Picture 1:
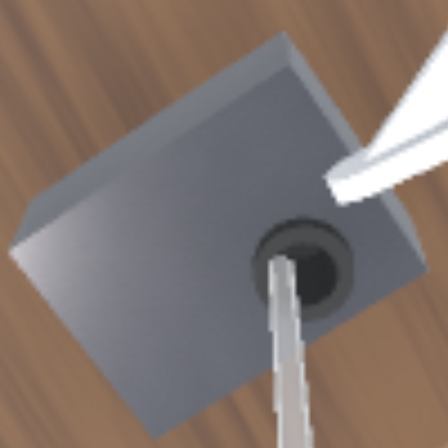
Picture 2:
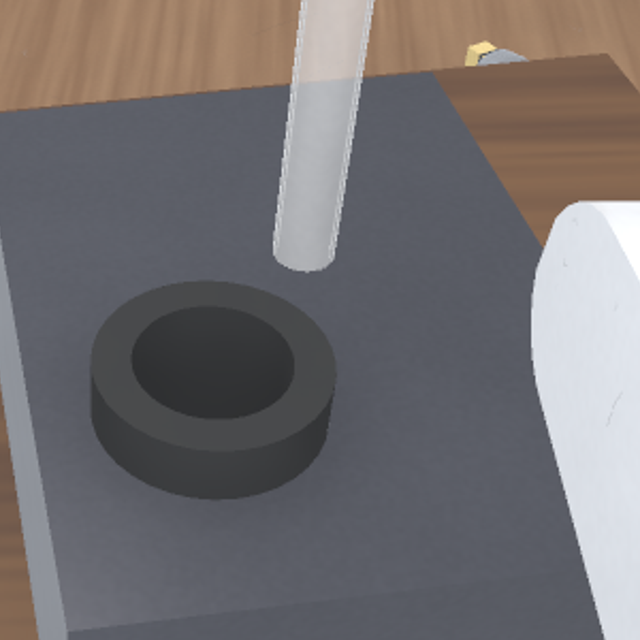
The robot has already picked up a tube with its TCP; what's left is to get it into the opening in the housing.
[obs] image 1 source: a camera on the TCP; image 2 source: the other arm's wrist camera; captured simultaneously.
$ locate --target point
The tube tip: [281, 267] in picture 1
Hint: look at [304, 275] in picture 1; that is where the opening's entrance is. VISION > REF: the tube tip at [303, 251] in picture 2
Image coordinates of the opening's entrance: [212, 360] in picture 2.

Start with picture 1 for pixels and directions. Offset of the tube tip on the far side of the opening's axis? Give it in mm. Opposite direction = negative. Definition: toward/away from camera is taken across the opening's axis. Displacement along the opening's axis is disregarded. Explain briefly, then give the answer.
Picture 1: tip at [281, 267], opening at [304, 275]
Picture 2: tip at [303, 251], opening at [212, 360]
Let g be the gap along the axis, d the offset away from picture 1's camera, and s the offset to the right in picture 1
s ≈ -4.5 mm
In picture 1 it looks -2.1 mm out along the axis: 0.34 g + 0.94 d + 0.02 s = -2.1
In picture 2 it looks 9.4 mm out along the axis: 0.72 g + 0.15 d - 0.68 s = 9.4
Solving: g = 10.0 mm, d = -5.8 mm
=> -5.8
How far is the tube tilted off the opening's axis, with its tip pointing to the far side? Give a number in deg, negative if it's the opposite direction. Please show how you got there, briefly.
If it were straight, the tube would be seen about 20° from end-on
It's seen about 20° from end-on
Its tail end leans 20 - 20 = 0°
=> 0
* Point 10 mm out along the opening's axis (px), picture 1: [306, 292]
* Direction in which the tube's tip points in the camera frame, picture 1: [0.01, -0.42, 0.91]
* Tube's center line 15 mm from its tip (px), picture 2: [324, 96]
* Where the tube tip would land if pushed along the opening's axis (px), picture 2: [291, 341]
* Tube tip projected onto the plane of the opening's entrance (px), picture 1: [279, 250]
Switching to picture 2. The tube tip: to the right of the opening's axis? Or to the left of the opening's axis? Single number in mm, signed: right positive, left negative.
6.5
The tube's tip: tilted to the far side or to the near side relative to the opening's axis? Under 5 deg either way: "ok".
ok
